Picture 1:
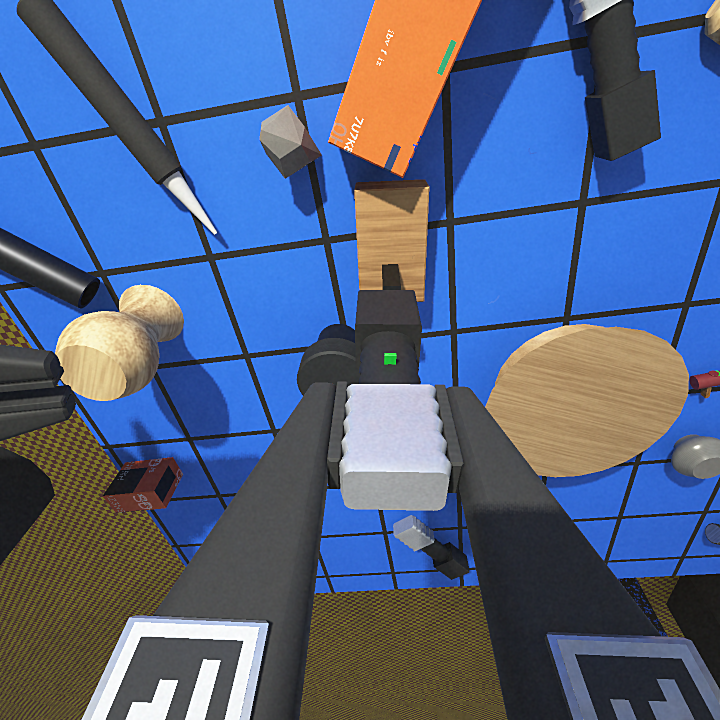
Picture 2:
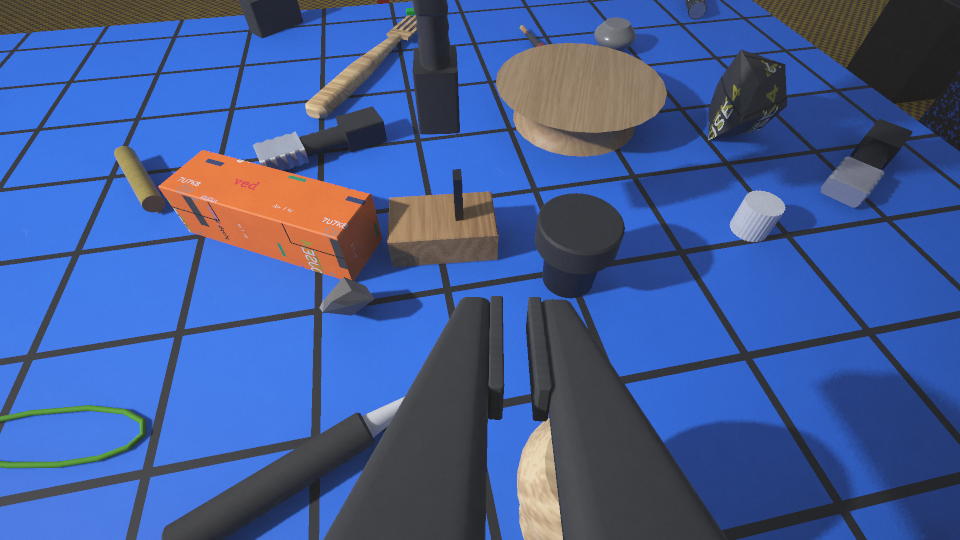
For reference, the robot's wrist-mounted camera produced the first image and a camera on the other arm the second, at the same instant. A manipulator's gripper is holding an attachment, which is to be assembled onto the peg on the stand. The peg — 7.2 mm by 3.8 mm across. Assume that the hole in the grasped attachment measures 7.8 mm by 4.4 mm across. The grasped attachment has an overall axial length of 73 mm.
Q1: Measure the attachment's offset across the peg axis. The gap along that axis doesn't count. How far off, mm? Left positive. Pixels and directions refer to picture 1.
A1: 2.6 mm
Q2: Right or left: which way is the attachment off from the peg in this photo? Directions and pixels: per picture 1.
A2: It's off to the left.
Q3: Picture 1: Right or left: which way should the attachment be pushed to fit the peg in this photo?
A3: It should be pushed to the right.
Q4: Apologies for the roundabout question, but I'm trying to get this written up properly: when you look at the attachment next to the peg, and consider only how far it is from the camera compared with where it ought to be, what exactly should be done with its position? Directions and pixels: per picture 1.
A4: Move it farther from the camera
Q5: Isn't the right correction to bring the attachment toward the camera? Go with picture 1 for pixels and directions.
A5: No
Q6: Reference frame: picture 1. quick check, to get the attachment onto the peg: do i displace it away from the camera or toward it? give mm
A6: away from the camera, 5.8 mm
